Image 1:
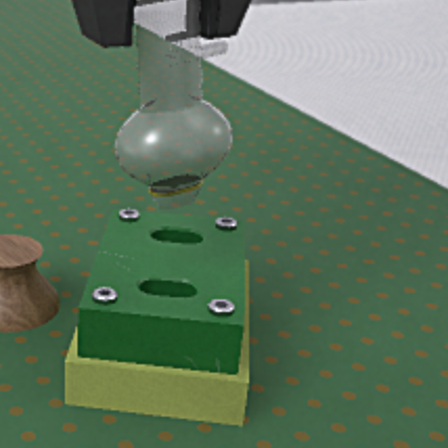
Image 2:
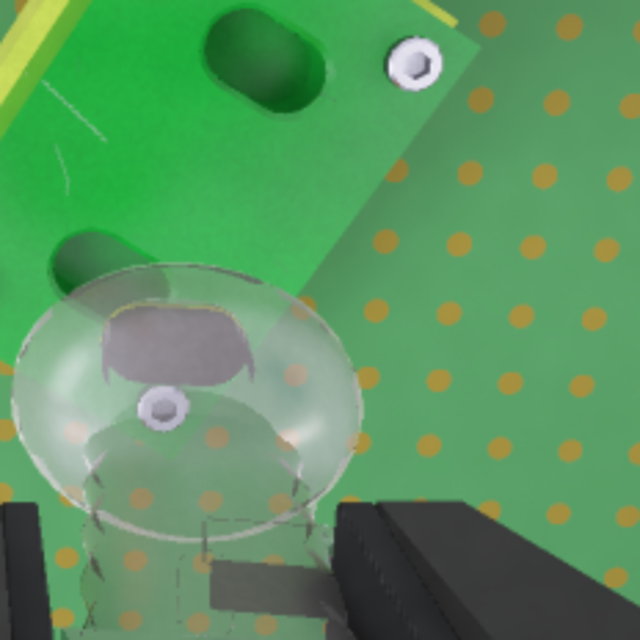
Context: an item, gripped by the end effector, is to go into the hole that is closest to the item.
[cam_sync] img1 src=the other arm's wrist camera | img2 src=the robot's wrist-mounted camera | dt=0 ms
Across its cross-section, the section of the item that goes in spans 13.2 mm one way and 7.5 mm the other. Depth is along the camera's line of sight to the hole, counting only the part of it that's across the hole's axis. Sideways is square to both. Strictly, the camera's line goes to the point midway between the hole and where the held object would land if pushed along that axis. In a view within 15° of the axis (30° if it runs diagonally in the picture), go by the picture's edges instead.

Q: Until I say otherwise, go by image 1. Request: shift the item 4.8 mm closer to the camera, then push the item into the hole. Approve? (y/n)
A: No. Swing the item's back end 6° right and 3° farther from the camera, pivoting on its leading end. Twist it 32° clockwise, as seen from its back end. Then make that move, and guide it straight in.
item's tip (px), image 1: [176, 202]
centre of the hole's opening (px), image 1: [168, 286]
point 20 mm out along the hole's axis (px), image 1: [173, 212]
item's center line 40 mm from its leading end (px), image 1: [168, 37]
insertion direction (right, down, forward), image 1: [-0.01, 0.88, 0.48]
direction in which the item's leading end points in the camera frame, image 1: [0.10, 0.85, 0.51]
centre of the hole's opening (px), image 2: [112, 282]
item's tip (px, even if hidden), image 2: [170, 324]
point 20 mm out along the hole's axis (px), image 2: [140, 360]
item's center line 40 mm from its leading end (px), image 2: [211, 588]
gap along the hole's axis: 20.6 mm
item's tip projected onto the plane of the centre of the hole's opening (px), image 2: [137, 249]
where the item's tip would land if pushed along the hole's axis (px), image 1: [170, 277]

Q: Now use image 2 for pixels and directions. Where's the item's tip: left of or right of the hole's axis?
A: right

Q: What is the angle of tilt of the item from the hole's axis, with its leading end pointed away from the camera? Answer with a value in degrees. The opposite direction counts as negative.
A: 3

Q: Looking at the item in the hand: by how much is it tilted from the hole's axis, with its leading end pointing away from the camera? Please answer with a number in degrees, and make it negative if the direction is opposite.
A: 3
